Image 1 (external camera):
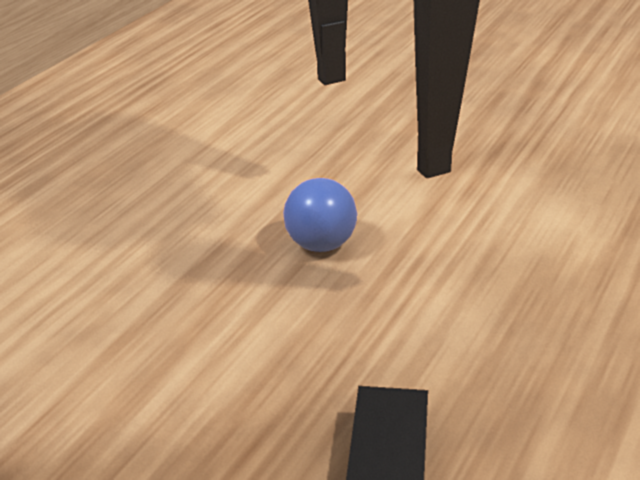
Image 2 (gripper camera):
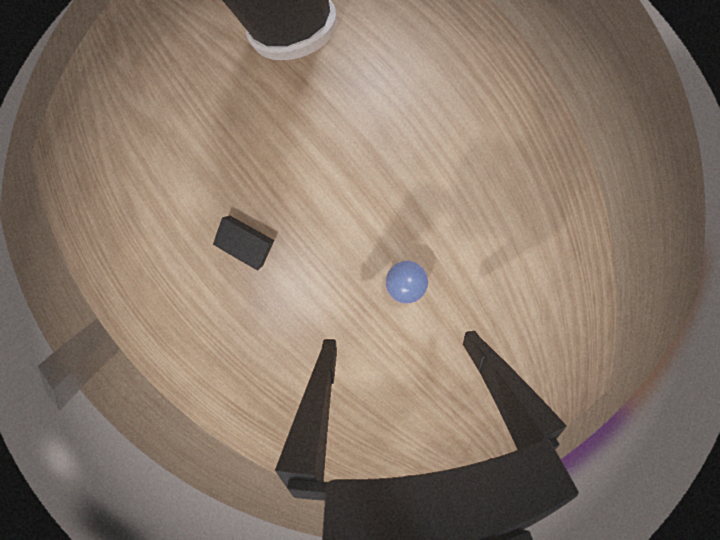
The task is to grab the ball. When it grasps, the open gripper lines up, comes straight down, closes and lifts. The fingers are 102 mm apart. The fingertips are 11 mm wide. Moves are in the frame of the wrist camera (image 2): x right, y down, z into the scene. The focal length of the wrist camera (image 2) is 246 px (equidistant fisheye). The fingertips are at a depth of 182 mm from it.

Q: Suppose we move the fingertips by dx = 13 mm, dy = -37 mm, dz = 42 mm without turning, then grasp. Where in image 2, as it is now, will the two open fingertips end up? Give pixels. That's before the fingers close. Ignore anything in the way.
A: (354, 293) and (460, 289)

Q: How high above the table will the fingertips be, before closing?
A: 24 mm

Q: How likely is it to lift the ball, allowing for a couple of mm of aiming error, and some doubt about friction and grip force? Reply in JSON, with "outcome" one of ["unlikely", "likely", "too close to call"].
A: {"outcome": "too close to call"}
